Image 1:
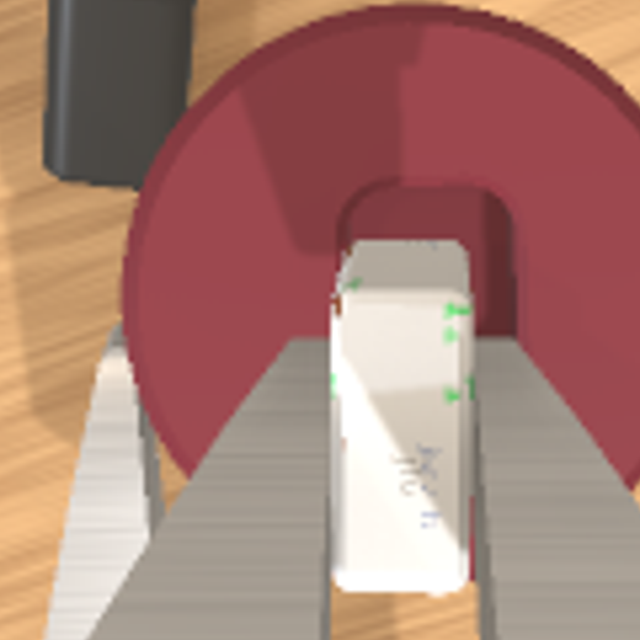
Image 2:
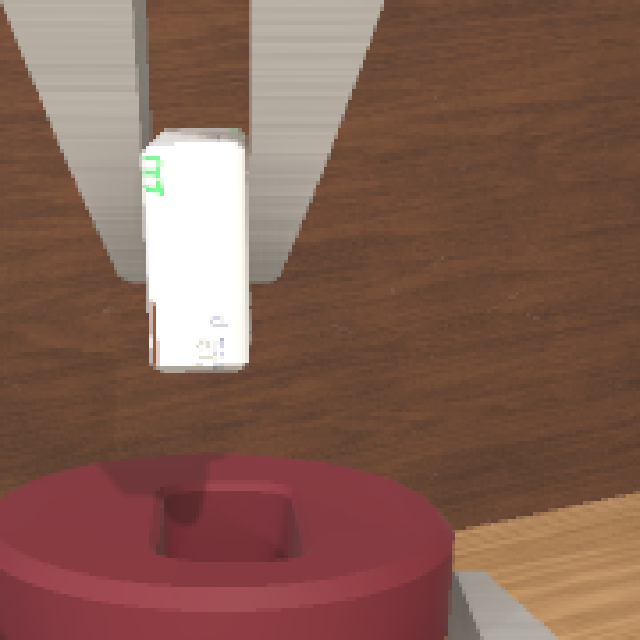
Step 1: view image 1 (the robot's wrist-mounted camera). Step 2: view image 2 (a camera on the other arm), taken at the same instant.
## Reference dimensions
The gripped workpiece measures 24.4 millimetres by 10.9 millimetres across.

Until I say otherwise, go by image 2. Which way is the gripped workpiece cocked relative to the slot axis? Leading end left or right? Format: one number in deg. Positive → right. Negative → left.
+2
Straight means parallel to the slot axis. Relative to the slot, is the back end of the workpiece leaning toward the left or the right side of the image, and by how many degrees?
Toward the left side, 2 degrees
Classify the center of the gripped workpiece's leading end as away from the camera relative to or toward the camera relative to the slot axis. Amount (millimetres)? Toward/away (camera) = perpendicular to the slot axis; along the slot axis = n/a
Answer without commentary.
Away, 0.5 mm
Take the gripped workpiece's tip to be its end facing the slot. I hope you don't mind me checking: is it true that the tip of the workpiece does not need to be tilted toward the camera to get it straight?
No
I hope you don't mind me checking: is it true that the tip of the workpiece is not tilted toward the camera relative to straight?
Yes
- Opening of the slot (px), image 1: (434, 338)
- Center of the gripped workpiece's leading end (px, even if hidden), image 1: (406, 372)
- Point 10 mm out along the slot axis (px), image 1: (437, 355)
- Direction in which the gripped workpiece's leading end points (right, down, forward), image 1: [0.01, -0.25, 0.97]
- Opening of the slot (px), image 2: (229, 517)
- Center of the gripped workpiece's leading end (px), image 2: (204, 347)
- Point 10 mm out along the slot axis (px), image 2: (229, 438)
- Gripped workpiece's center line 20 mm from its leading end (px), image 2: (198, 170)
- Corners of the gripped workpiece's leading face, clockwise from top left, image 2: (172, 327), (242, 325), (240, 371), (159, 372)
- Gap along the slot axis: 20.8 mm
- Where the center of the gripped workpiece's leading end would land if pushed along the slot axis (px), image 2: (203, 515)
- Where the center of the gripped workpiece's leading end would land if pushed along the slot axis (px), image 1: (403, 334)
